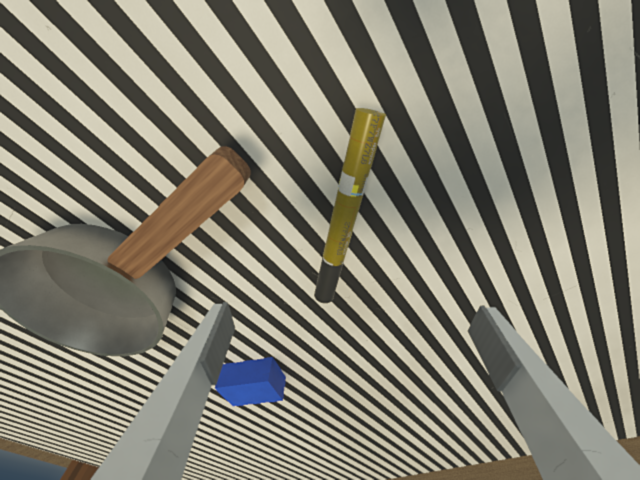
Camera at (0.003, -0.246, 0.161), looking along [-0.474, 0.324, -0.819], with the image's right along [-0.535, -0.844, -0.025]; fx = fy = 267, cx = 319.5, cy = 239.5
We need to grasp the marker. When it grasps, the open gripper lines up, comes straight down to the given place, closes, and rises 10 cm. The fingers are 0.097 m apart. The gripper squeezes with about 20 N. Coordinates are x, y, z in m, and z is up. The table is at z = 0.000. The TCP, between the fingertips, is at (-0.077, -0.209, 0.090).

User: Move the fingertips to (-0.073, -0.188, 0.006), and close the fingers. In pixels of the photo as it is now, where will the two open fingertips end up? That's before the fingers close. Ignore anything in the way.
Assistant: (242, 223) and (384, 224)

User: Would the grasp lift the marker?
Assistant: Yes.

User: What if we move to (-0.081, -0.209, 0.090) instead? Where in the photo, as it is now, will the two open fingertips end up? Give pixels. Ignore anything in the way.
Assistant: (238, 320) and (475, 323)

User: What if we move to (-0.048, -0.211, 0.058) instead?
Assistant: (213, 220) and (429, 221)

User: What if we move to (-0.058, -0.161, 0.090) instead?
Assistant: (120, 326) and (344, 330)

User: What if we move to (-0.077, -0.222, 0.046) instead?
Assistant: (275, 239) and (462, 240)

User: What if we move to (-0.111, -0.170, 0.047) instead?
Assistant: (244, 311) and (394, 313)

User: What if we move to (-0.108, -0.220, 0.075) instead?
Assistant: (301, 319) and (499, 321)

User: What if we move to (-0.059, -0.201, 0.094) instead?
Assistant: (181, 301) and (443, 305)
